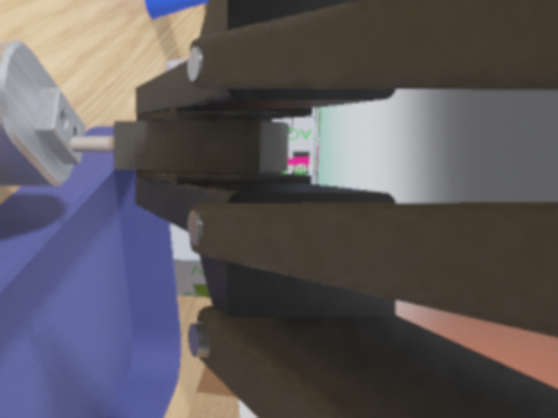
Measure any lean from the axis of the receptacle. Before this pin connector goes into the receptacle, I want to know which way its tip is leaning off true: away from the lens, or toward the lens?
Away from the lens
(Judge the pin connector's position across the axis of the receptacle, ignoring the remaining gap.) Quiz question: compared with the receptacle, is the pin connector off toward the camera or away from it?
Toward it
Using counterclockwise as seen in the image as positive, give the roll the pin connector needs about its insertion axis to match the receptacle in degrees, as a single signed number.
-25
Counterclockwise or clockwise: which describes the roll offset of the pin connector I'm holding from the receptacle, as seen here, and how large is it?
Counterclockwise, 25°.
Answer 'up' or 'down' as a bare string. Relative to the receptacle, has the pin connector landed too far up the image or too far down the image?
down
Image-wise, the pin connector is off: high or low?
Low
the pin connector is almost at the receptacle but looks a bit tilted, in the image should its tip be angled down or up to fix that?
its tip should be angled down.
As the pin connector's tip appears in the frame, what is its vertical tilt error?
Tip tilted up
